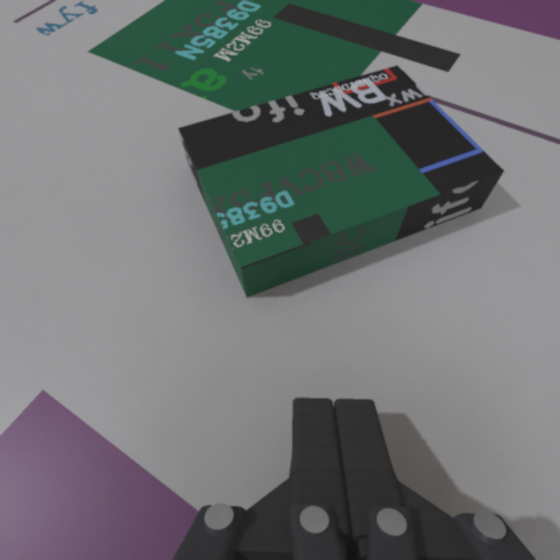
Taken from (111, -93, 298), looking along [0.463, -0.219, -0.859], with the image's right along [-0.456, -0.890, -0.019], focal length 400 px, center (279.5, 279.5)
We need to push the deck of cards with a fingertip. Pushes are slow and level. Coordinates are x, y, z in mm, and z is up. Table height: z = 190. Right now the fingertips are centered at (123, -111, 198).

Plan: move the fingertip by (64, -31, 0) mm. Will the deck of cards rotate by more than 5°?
Yes

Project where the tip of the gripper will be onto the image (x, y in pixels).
(313, 200)

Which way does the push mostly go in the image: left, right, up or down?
up

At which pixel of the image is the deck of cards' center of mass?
(330, 168)

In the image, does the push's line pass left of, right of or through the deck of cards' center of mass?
Left of it
